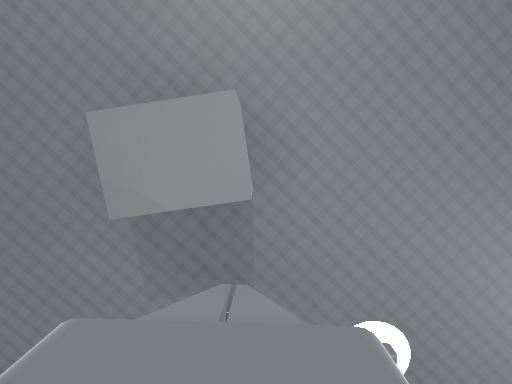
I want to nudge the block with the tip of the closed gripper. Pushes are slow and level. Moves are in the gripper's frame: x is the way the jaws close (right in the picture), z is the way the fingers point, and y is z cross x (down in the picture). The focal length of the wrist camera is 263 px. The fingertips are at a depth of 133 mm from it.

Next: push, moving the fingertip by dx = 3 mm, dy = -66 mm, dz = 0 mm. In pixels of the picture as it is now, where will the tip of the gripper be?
[242, 159]

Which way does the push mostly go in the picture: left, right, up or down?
up

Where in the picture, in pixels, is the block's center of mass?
[182, 156]

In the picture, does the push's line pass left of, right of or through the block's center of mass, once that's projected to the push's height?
Right of it

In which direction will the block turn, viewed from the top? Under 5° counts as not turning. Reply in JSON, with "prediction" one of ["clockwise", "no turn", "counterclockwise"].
{"prediction": "counterclockwise"}
